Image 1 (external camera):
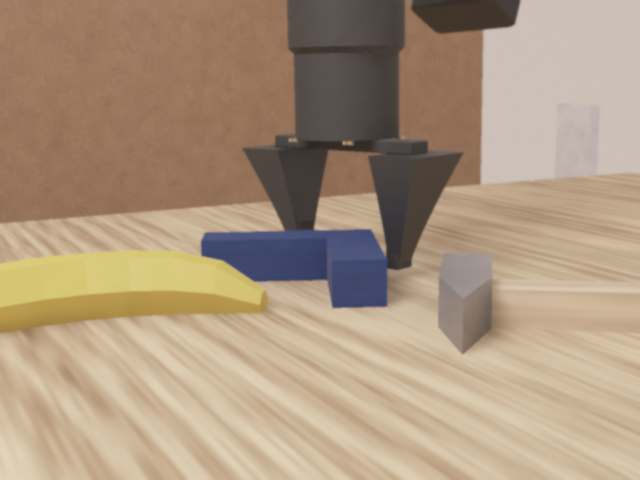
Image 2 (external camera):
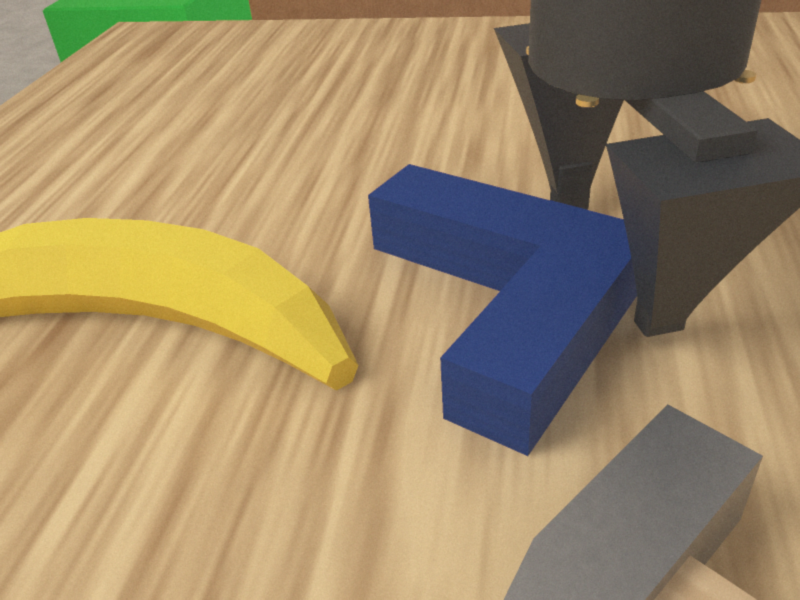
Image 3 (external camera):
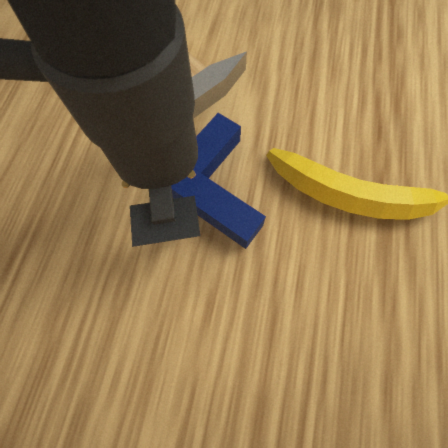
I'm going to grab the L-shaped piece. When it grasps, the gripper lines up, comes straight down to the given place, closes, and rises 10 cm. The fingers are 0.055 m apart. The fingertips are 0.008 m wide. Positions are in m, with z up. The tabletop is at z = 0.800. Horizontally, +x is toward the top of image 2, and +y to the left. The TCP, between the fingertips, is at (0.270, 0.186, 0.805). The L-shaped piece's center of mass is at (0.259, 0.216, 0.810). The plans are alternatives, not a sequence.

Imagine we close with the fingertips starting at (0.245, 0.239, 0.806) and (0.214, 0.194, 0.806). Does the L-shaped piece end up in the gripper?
Yes

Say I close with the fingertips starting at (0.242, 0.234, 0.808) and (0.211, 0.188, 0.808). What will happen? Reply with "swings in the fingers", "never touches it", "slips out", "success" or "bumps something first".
success

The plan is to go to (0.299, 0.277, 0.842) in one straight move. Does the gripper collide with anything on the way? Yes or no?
Yes
